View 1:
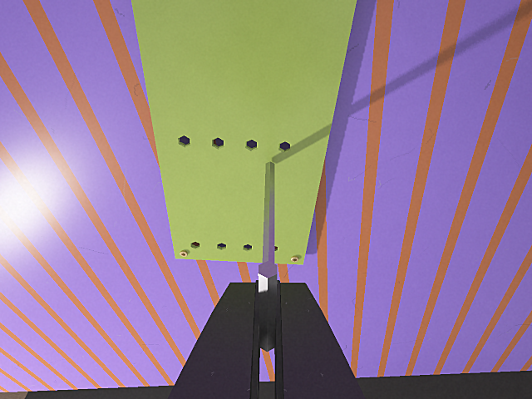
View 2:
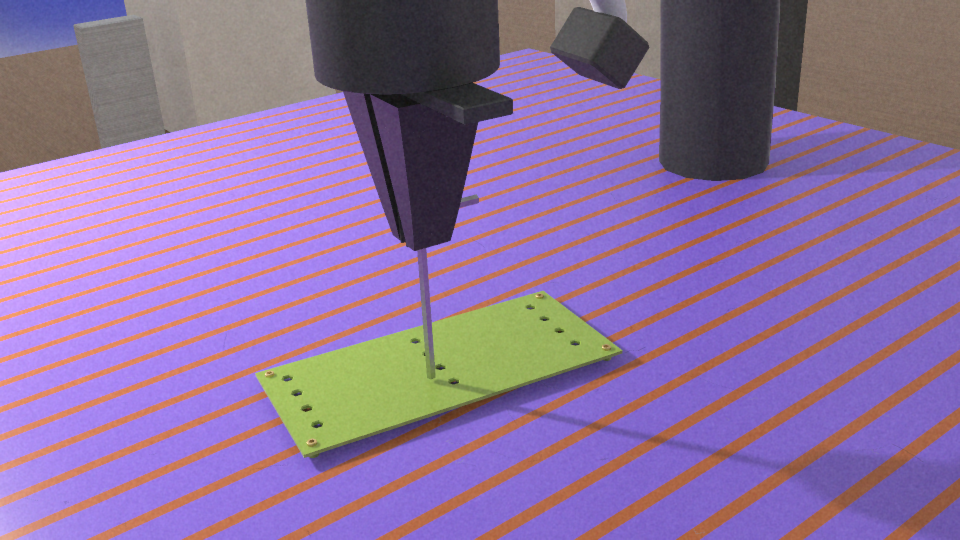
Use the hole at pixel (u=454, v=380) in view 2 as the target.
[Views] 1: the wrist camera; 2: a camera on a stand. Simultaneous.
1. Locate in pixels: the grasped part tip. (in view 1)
[270, 165]
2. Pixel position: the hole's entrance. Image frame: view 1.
[285, 147]
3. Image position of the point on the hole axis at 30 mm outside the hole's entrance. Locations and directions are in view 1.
[287, 190]
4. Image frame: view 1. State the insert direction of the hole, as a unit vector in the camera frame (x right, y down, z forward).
[0.01, -0.64, 0.77]
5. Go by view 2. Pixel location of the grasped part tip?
[431, 377]
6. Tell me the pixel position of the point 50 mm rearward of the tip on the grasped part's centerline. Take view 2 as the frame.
[424, 278]
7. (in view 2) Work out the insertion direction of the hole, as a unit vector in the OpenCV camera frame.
[0.05, 0.90, 0.44]
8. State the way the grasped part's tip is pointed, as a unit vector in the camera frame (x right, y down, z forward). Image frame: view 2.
[0.04, 0.90, 0.43]
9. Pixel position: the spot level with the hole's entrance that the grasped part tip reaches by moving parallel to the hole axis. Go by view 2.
[431, 380]
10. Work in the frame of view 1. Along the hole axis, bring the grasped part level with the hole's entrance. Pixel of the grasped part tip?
[270, 163]
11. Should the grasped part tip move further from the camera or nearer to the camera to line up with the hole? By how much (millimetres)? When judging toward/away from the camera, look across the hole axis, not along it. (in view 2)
Nearer, 2 mm
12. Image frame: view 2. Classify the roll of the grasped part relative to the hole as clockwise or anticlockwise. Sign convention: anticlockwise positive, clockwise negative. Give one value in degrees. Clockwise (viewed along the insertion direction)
+3
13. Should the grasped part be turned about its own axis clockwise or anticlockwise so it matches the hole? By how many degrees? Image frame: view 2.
Clockwise, 3 deg
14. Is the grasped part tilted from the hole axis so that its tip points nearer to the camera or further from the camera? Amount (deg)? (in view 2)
Nearer, 1 deg
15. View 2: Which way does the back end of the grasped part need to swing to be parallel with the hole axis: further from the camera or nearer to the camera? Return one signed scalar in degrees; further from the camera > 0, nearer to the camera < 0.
-1
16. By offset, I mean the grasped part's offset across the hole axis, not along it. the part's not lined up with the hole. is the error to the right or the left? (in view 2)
to the left
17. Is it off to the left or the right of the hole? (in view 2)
left
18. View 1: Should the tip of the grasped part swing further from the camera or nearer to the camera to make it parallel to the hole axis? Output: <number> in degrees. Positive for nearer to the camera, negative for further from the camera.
0
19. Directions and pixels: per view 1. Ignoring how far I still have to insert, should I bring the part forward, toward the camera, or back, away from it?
I should bring it forward.
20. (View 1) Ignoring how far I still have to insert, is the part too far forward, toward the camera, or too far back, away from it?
It's too far back.
